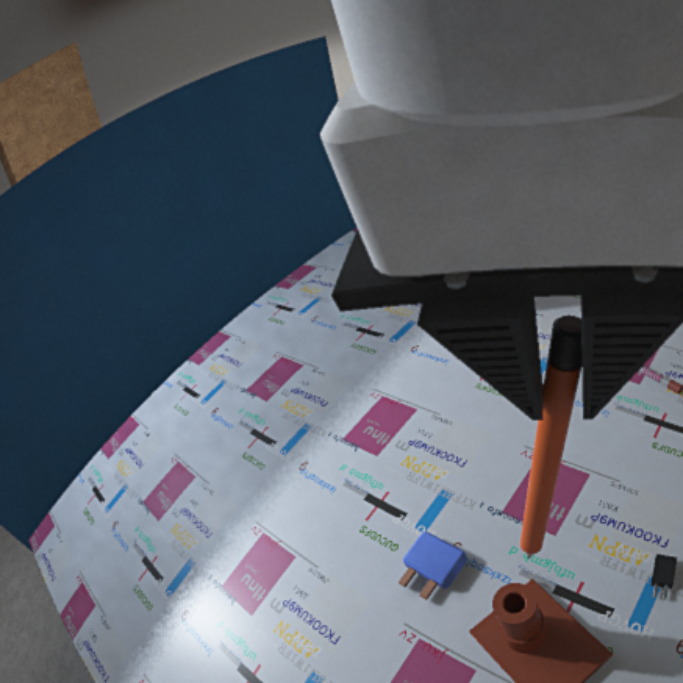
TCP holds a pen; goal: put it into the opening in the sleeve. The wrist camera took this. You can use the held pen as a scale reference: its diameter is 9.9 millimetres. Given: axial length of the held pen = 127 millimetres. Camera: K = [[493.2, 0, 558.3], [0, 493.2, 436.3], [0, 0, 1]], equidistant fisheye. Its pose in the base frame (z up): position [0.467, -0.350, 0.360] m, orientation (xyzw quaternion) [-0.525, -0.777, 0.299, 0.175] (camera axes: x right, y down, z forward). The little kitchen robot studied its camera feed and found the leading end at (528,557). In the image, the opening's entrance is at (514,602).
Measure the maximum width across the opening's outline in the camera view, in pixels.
22 px

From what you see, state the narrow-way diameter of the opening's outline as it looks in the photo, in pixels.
20 px

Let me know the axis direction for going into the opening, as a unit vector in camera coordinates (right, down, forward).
[0.04, 0.65, 0.76]

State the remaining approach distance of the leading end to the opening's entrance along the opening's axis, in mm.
Can't tell exactly at this size: probably 79 to 112 mm. A closer look would settle it.

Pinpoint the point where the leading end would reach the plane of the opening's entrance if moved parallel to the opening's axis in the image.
(542,619)

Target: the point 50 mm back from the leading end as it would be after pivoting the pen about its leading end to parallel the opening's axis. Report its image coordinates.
(516,498)

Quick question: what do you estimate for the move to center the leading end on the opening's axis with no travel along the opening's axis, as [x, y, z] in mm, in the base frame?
[-3.6, -20.7, 0.0]

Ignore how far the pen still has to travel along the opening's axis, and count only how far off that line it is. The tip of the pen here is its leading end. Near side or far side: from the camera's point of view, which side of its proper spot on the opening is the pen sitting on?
Near side

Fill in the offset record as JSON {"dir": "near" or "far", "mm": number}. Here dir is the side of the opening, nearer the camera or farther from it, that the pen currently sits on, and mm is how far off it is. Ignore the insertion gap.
{"dir": "near", "mm": 15.8}

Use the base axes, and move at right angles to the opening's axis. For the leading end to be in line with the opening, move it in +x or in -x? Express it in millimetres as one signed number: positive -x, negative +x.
3.6

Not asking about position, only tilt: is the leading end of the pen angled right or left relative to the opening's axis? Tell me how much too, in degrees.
Left, 10 degrees

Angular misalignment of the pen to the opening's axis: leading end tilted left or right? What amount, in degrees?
Left, 10 degrees

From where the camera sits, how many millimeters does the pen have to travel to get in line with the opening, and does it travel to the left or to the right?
13.8 mm, to the left

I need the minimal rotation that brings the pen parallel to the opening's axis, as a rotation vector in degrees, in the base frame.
[9, 6, 0]
